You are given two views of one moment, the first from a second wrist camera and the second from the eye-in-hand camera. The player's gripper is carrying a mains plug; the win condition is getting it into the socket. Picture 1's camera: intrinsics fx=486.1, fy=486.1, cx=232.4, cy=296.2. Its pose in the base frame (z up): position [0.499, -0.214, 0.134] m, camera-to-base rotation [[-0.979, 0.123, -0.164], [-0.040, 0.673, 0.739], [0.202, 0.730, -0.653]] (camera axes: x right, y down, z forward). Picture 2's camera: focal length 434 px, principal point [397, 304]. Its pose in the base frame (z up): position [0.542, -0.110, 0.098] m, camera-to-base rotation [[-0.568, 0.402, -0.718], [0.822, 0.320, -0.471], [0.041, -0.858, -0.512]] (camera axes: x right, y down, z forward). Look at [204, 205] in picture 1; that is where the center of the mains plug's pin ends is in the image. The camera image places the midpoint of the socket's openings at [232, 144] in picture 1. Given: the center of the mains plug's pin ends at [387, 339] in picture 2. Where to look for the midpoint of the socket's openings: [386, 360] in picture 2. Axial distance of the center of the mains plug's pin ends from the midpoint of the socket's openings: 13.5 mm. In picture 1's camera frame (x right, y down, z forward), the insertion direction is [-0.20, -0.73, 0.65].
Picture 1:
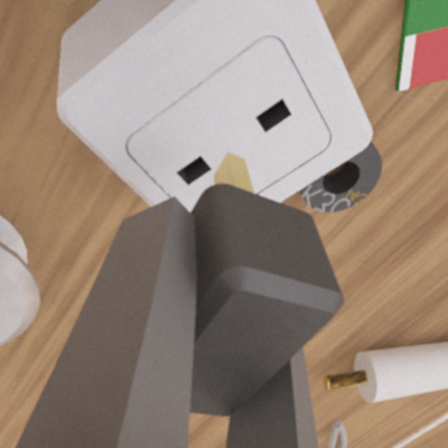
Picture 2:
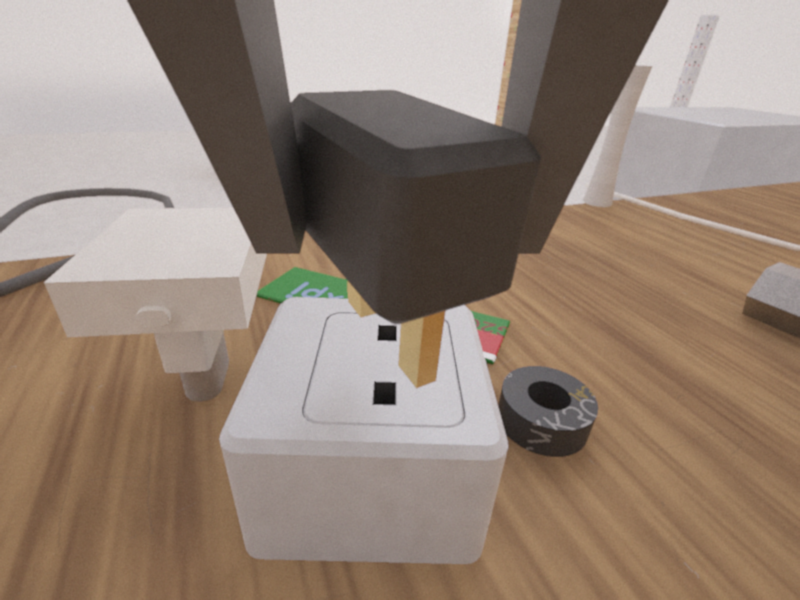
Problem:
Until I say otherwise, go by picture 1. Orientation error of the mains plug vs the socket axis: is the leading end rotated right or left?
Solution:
Right

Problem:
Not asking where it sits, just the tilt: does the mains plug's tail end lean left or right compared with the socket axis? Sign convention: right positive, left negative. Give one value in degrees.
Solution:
-3

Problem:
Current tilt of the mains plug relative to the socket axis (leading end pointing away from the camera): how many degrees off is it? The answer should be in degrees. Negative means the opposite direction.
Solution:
-2

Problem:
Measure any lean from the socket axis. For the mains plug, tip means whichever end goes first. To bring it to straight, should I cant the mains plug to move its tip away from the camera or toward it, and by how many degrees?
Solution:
Tip away from the camera, 2°

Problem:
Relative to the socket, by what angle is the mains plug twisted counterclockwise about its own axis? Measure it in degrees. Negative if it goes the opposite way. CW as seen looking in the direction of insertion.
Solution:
29

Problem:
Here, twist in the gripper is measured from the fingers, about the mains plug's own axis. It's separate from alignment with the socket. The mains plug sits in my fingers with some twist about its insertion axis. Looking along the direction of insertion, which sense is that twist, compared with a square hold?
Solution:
Counterclockwise

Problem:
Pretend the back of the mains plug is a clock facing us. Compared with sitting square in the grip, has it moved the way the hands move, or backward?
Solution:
It has moved backward, 29°.

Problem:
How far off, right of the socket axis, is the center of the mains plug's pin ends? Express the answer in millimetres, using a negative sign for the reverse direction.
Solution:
-10.2

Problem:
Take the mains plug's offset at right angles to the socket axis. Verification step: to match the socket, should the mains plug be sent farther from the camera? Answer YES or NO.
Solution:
NO

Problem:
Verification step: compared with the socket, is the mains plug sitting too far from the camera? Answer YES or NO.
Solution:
YES

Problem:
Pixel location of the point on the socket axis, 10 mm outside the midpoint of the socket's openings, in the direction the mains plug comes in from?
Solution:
[242, 168]

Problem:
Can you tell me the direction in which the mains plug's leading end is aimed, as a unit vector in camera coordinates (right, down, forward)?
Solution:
[-0.15, -0.76, 0.63]

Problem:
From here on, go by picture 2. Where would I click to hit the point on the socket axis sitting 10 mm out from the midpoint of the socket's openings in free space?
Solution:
[387, 323]

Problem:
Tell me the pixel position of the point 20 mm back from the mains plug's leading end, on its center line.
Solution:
[391, 245]

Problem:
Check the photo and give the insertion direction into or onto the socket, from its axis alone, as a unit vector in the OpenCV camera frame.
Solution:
[-0.04, 0.86, 0.51]

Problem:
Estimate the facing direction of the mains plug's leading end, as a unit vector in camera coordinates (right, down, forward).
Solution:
[-0.05, 0.82, 0.57]

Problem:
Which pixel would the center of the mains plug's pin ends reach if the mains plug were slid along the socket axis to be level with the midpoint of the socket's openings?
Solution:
[385, 392]

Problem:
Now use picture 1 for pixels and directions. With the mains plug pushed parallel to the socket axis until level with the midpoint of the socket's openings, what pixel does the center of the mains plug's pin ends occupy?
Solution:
[195, 170]
